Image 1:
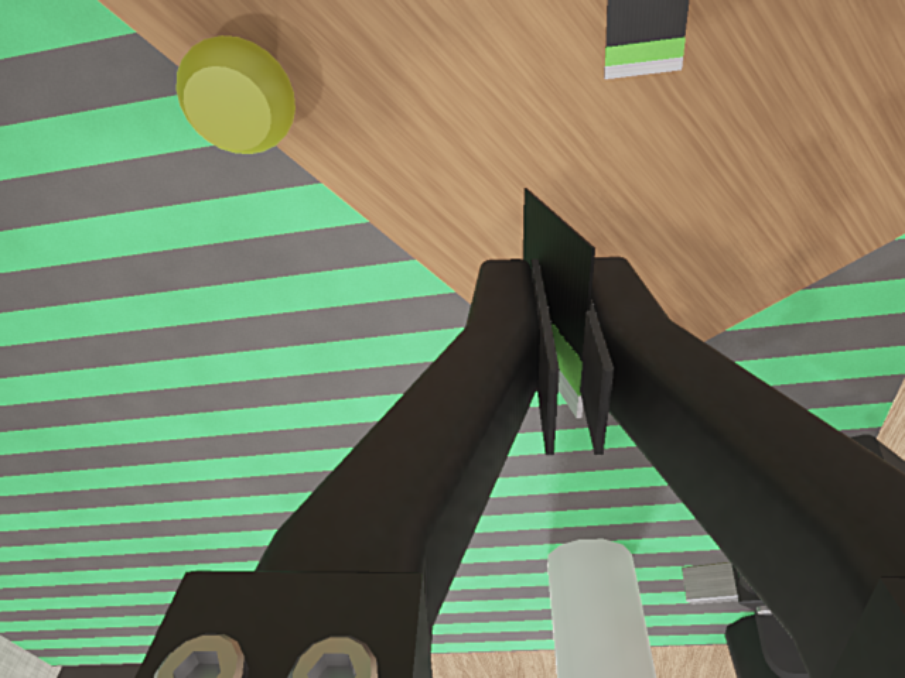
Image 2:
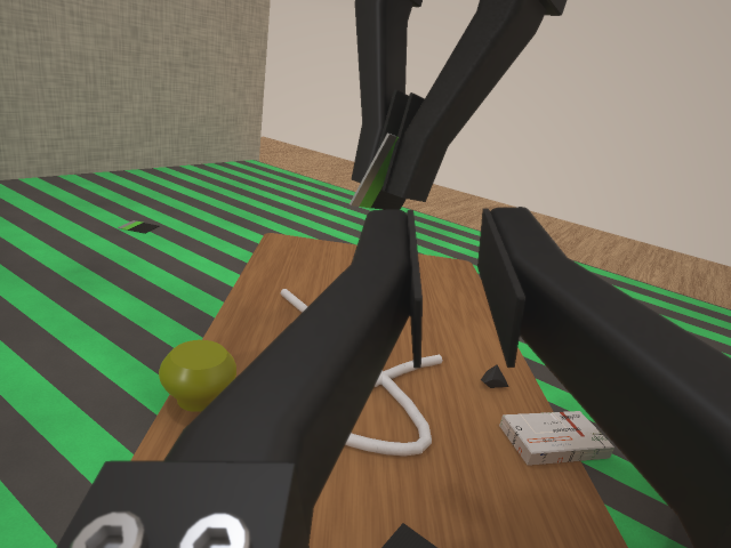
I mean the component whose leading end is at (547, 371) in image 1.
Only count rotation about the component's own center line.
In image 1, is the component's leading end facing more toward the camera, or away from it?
away

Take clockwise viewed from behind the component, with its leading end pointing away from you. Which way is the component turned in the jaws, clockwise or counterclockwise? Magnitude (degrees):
16.3 degrees counterclockwise

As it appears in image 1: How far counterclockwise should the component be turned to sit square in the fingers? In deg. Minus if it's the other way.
-16.3
